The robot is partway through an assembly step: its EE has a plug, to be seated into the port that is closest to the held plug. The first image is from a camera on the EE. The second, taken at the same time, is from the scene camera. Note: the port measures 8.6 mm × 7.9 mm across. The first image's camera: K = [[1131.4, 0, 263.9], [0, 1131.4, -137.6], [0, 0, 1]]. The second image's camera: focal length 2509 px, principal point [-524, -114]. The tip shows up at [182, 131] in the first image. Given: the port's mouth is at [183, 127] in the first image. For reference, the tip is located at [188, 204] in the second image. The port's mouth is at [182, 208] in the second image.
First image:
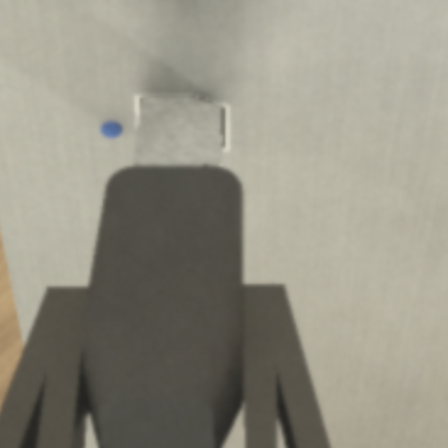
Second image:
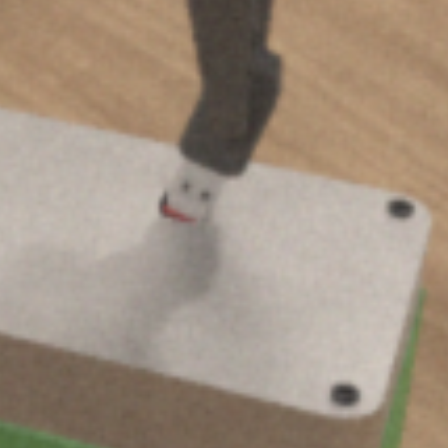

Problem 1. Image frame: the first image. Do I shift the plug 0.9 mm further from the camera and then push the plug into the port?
Not yet. Swing the plug's back end 15° further from the camera, pivoting on its tip. Then make that move, and slide it straight in.
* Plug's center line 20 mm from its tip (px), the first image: [169, 289]
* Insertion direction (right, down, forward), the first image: [-0.02, -0.62, 0.79]
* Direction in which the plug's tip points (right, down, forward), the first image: [-0.02, -0.39, 0.92]
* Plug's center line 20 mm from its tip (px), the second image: [229, 118]
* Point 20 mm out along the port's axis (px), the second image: [192, 113]
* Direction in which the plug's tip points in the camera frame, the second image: [-0.19, 0.81, 0.55]
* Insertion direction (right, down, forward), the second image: [0.04, 0.88, 0.47]
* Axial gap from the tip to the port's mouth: 1.1 mm
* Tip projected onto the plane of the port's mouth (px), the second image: [187, 209]
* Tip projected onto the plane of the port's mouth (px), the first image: [183, 121]
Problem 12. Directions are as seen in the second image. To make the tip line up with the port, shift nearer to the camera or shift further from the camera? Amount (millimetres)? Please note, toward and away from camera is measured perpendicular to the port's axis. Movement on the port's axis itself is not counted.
0.2 mm further
